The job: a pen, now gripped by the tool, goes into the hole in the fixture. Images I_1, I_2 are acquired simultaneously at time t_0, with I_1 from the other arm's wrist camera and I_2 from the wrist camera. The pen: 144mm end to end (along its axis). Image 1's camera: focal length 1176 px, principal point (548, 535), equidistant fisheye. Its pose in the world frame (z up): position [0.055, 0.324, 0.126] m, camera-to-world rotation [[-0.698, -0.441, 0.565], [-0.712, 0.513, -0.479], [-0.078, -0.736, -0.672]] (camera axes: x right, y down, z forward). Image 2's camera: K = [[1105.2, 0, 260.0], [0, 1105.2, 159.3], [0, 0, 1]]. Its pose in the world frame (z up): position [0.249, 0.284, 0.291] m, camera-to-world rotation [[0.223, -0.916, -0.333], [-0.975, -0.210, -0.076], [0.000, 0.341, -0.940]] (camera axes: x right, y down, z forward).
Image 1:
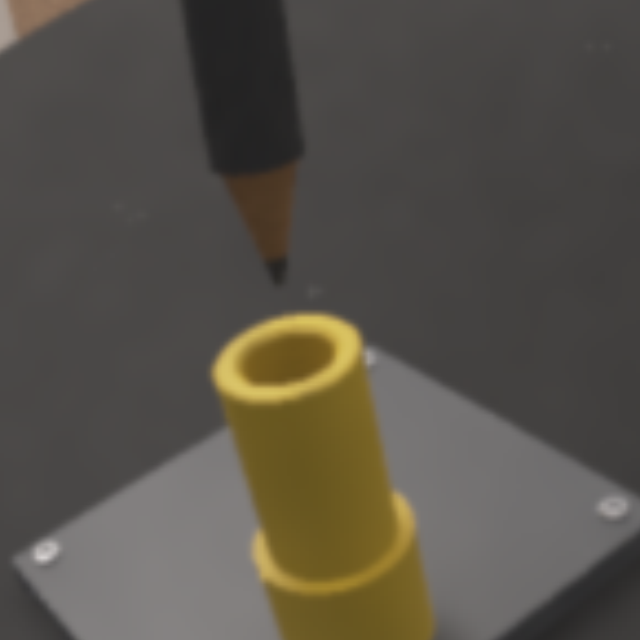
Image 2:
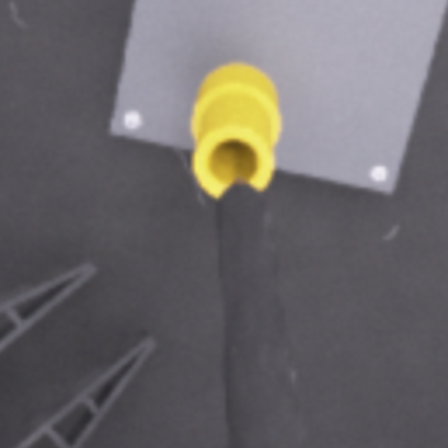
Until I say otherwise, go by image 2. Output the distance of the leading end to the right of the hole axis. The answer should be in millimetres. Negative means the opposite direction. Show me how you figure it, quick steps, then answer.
Leading end at (238, 178), hole at (233, 164)
Gap along the axis ≈ 9.0 mm
Pushed straight in, it lands at (239, 164)
Its miss has a component of 6.2 px right
Scale that way ≈ 4.36 px/mm
Offset = 6.2 / 4.36 = 1.4 mm
=> 1.4
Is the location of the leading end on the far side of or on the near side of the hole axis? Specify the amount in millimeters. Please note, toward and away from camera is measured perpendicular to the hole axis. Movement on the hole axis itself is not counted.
0.0 mm
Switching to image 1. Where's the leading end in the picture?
(279, 283)
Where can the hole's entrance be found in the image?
(286, 354)
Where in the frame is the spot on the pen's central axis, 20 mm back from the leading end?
(251, 120)
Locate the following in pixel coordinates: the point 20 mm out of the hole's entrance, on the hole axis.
(250, 203)
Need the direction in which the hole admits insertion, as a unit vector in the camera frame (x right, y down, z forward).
[0.08, 0.74, 0.67]
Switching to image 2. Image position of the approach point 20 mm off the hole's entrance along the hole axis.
(231, 196)
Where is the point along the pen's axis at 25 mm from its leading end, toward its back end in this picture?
(243, 223)
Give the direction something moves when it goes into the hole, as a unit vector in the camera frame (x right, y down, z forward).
[0.00, -0.34, 0.94]
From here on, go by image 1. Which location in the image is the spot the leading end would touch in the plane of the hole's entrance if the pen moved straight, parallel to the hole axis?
(295, 348)
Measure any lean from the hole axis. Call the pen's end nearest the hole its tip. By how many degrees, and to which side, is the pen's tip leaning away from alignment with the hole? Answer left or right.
2 degrees, left
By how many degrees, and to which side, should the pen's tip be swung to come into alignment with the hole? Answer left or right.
2 degrees, right
